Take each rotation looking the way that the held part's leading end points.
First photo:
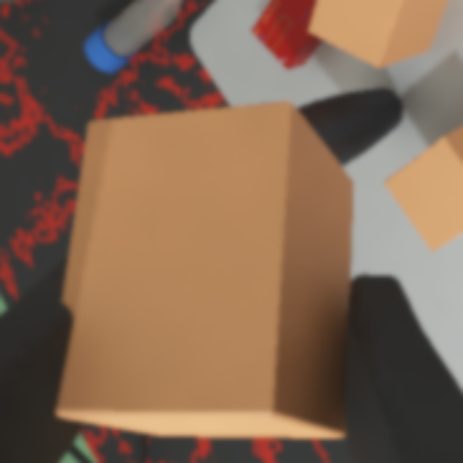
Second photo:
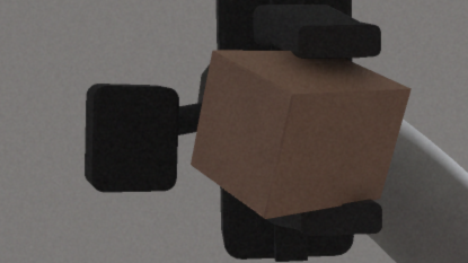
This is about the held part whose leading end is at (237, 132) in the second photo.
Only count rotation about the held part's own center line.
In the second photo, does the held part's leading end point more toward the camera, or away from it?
toward
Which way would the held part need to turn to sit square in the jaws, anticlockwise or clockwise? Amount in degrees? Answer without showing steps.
clockwise, 20°
